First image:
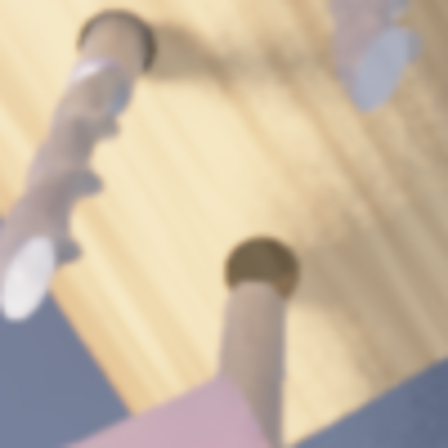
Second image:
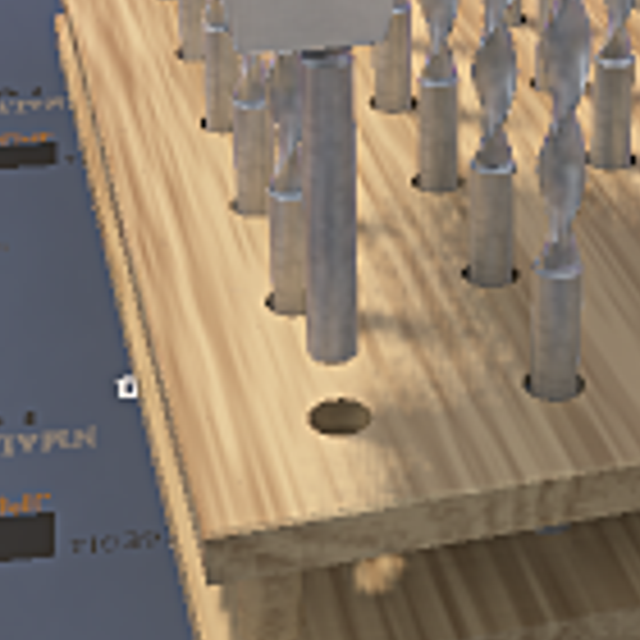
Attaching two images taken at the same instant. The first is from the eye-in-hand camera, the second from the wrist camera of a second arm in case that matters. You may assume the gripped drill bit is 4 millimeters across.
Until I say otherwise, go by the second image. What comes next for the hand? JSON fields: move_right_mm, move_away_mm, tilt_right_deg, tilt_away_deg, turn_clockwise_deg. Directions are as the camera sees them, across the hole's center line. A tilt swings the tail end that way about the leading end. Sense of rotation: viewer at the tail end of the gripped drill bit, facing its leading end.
{"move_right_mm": 0.4, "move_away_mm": 0.1, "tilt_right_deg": 0, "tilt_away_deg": 0, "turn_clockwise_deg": 0}
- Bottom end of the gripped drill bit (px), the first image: (254, 309)
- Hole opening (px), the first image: (261, 272)
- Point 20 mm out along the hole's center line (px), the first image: (255, 396)
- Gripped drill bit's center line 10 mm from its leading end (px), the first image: (250, 372)
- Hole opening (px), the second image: (339, 417)
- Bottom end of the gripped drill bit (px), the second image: (333, 353)
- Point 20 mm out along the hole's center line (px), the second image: (334, 194)
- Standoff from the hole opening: 6.1 mm
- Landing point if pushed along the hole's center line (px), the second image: (334, 418)
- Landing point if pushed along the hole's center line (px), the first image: (256, 276)
